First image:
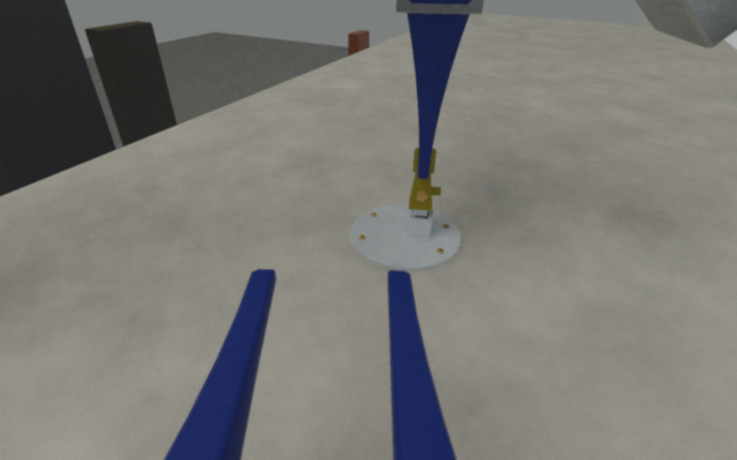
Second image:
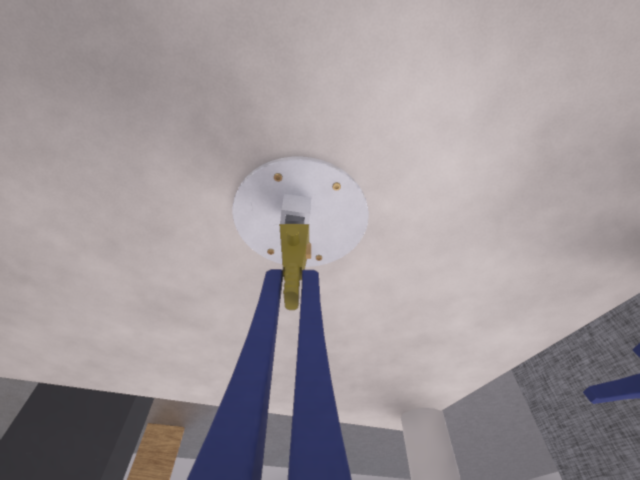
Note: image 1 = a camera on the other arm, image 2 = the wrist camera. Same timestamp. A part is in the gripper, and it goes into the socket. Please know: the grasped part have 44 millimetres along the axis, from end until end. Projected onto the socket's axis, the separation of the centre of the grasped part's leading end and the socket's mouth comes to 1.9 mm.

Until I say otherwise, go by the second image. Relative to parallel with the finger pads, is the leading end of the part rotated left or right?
Left
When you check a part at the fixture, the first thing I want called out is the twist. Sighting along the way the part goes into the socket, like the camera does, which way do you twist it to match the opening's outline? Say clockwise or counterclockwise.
clockwise
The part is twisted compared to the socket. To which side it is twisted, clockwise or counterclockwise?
Counterclockwise
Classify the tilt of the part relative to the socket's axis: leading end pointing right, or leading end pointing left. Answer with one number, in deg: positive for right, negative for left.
-1
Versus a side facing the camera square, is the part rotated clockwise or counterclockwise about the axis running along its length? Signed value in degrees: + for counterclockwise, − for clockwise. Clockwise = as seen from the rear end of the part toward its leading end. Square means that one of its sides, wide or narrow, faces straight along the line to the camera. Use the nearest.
+5
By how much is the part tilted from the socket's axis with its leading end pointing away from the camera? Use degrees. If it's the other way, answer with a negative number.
0
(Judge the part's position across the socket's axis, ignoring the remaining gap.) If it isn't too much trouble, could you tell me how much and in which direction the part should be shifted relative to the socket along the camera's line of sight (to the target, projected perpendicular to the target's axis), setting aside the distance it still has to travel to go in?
1.4 mm toward the camera
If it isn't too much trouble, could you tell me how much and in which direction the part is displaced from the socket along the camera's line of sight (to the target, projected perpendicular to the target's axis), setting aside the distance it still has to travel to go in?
1.4 mm away from the camera
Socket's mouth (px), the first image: [421, 214]
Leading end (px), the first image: [419, 212]
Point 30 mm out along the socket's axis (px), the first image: [426, 173]
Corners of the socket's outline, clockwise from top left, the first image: [415, 209], [430, 211], [427, 219], [413, 216]
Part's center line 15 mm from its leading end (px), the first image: [421, 192]
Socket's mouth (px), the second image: [294, 223]
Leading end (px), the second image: [295, 227]
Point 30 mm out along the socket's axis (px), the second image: [289, 267]
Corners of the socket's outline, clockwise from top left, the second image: [285, 214], [305, 216], [302, 231], [283, 228]
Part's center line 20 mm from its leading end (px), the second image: [293, 256]
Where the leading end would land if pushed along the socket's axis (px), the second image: [295, 225]
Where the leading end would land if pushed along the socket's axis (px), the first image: [419, 214]
